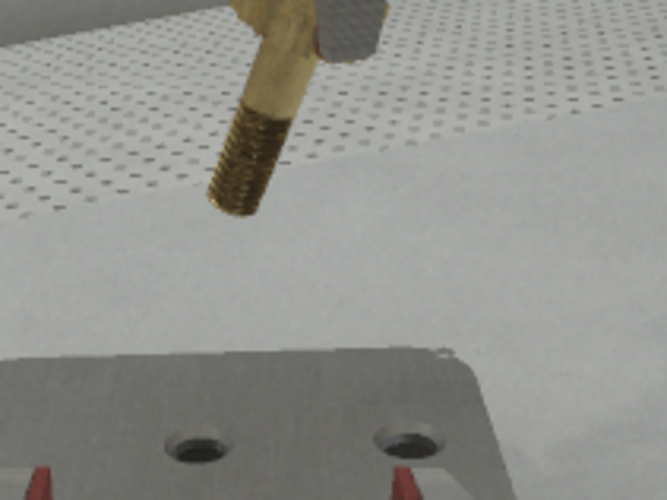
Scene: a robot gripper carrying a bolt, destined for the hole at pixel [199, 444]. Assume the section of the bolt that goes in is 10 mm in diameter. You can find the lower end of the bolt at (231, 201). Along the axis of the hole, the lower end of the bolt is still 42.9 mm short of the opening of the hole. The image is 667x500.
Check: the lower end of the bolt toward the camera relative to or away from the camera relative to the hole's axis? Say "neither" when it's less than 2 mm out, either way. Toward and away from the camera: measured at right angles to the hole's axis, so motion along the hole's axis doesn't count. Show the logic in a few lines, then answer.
Lower end at (231, 201), hole at (199, 444)
Gap along the axis ≈ 42.9 mm
Pushed straight in, it lands at (240, 412)
Its miss has a component of 29.6 px away from the camera
Scale that way ≈ 2.62 px/mm
Offset = 29.6 / 2.62 = 11.3 mm
Final answer: away

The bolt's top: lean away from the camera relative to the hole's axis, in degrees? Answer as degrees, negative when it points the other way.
-13

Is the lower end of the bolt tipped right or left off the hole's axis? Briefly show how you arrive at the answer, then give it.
Lower end at (231, 201)
30 mm back along its center line: (293, 41)
If it were straight, that would be at (223, 18)
The difference has a component of 67.0 px right
At about 6.28 px/mm, that's 67.0 / 6.28 = 10.7 mm
Its top leans asin(10.7 / 30) = 21° that way, so its lower end points left
Final answer: left

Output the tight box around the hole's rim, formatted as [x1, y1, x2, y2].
[172, 430, 225, 458]

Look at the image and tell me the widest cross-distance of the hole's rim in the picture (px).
54

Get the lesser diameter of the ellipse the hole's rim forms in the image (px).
28

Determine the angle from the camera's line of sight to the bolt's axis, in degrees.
61

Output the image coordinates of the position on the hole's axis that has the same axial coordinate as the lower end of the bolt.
(184, 227)
